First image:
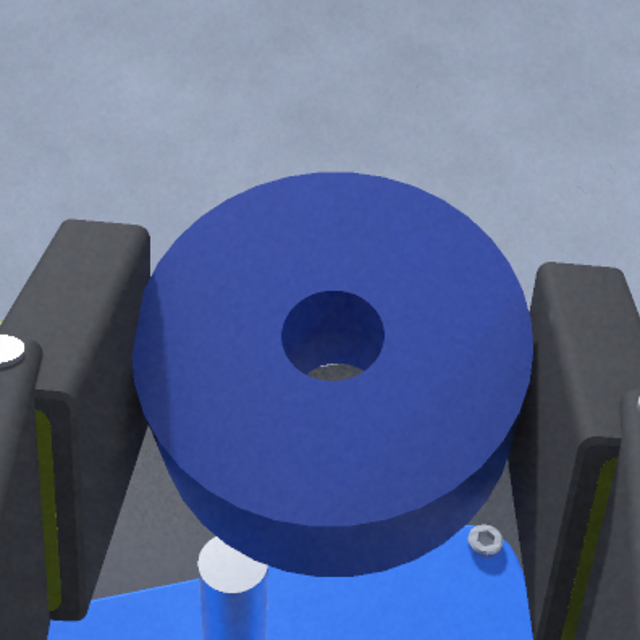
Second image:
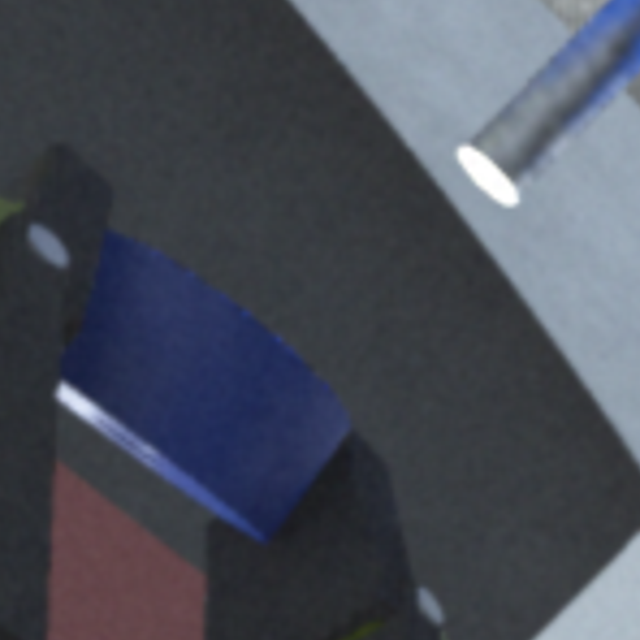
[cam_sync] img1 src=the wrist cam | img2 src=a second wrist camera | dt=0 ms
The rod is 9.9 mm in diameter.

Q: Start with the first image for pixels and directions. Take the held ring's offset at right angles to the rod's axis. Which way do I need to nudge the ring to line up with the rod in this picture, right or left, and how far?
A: Left, 12.5 mm

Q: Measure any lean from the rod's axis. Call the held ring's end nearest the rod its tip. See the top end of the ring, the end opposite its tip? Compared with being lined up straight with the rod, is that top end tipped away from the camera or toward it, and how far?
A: Toward the camera, 13 degrees.

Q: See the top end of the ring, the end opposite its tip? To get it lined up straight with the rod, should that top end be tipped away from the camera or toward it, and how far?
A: Away from the camera, 13 degrees.

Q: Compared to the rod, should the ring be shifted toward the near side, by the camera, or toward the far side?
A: Toward the far side, 2.1 mm.

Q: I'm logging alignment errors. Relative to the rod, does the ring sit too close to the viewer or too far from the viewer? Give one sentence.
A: It sits too close to the viewer.

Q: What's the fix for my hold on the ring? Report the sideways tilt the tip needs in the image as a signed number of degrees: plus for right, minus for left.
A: -5°
